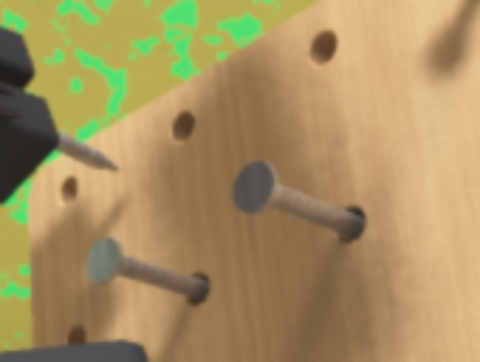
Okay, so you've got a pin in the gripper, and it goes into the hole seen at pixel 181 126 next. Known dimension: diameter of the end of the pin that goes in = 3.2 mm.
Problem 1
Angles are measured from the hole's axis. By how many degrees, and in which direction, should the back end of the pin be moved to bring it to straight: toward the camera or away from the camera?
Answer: 7°, toward the camera

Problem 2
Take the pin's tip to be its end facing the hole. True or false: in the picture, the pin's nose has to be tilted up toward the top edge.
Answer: True

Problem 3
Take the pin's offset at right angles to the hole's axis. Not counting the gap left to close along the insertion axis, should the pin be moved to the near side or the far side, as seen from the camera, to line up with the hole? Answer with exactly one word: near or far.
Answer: near

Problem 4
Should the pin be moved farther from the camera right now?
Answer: No

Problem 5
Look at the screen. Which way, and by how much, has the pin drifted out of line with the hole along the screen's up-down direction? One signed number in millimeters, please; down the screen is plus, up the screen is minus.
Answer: +10.8 mm
